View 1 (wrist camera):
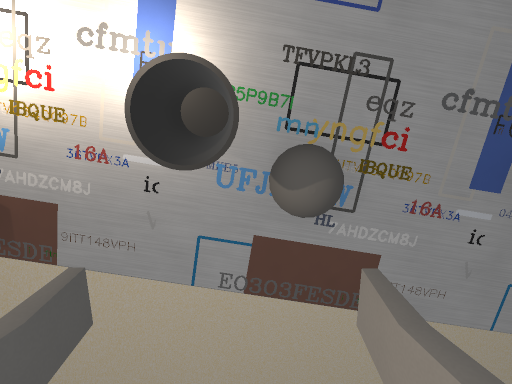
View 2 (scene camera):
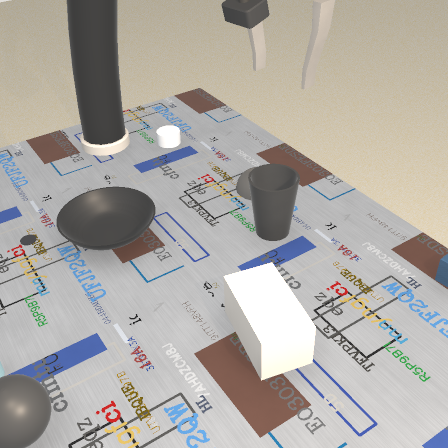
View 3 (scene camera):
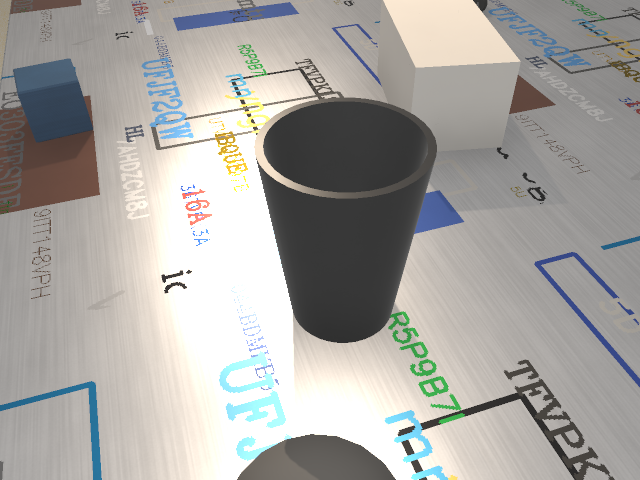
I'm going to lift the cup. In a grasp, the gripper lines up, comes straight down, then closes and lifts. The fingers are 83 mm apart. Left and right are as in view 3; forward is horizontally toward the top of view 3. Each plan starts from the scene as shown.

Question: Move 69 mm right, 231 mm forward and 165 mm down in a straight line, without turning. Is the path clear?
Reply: No.

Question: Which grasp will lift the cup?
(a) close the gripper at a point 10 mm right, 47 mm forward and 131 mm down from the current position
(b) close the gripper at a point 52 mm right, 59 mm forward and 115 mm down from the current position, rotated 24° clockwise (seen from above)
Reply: (a)

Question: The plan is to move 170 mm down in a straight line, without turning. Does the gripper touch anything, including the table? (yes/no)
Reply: no
